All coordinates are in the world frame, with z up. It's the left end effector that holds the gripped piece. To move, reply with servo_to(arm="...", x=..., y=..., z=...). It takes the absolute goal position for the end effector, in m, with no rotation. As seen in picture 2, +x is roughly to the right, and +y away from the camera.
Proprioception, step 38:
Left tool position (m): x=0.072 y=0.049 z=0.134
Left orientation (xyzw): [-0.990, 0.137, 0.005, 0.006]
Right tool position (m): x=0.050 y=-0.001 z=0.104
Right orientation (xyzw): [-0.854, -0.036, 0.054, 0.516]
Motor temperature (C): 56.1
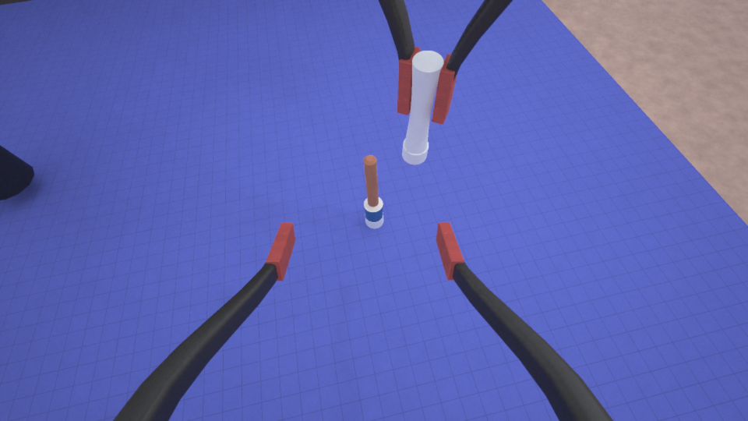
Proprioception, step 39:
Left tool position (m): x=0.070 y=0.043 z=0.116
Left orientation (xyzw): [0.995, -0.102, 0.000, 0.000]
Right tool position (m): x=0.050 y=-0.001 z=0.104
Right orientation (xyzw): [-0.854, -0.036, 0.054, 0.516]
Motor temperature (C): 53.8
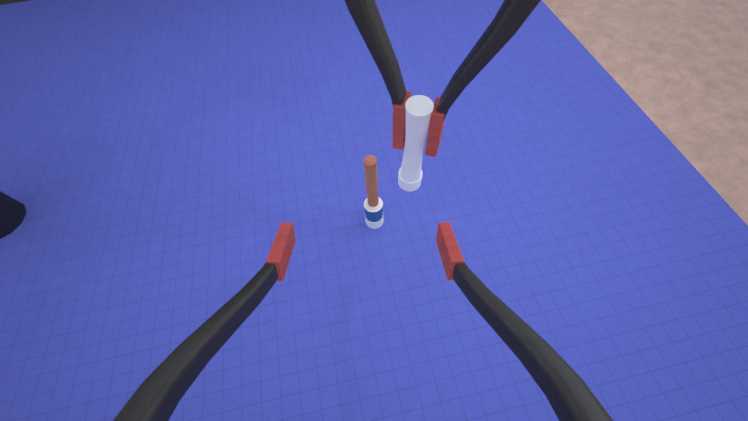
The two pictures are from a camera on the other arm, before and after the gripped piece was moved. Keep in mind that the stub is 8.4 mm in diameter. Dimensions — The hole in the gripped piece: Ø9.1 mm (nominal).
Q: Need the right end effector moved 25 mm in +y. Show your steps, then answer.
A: Now at x=0.050 y=-0.001 z=0.104
Move by x=0.000 y=0.025 z=0.000
x: 0.050 + 0.000 = 0.050
y: -0.001 + 0.025 = 0.024
z: 0.104 + 0.000 = 0.104
=> servo_to(arm="right", x=0.050, y=0.024, z=0.104)
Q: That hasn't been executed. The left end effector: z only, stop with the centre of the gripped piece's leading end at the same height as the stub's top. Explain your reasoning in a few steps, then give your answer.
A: Now at x=0.070 y=0.043 z=0.116
Move by x=0.000 y=0.000 z=-0.002
x: 0.070 + 0.000 = 0.070
y: 0.043 + 0.000 = 0.043
z: 0.116 - 0.002 = 0.114
=> servo_to(arm="left", x=0.070, y=0.043, z=0.114)
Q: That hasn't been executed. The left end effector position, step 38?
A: x=0.072 y=0.049 z=0.134
